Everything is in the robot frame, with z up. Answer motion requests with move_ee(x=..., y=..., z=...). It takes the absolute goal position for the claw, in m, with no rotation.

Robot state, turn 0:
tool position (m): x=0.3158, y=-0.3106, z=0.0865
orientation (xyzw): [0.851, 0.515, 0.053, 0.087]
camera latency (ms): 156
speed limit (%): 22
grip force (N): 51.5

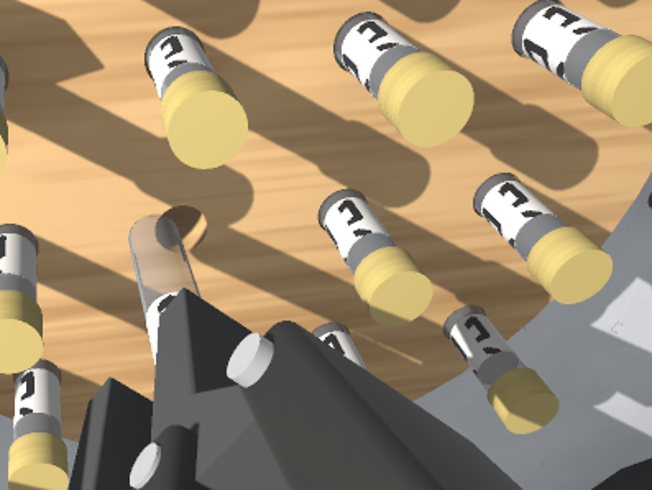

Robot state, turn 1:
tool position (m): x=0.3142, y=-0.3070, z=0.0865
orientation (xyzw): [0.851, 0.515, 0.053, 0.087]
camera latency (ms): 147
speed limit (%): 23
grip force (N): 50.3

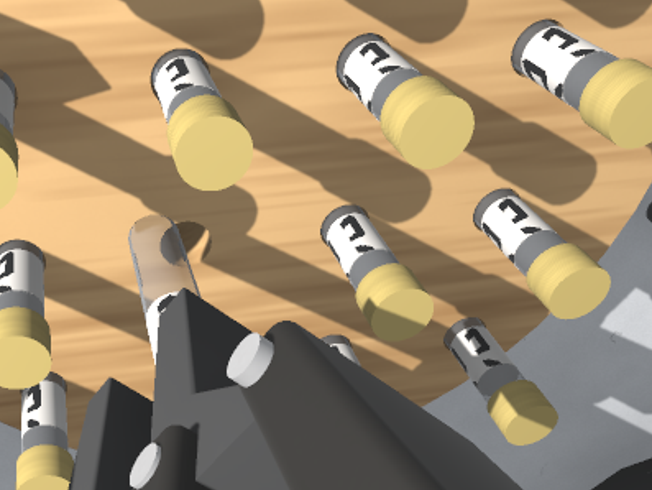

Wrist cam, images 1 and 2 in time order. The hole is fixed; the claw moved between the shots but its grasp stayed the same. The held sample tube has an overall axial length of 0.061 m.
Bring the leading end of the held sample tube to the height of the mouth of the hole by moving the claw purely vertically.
move_ee(x=0.3142, y=-0.3070, z=0.0768)
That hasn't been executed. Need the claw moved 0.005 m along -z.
move_ee(x=0.3142, y=-0.3070, z=0.0815)
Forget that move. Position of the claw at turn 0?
x=0.3158, y=-0.3106, z=0.0865
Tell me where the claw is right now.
x=0.3142, y=-0.3070, z=0.0865
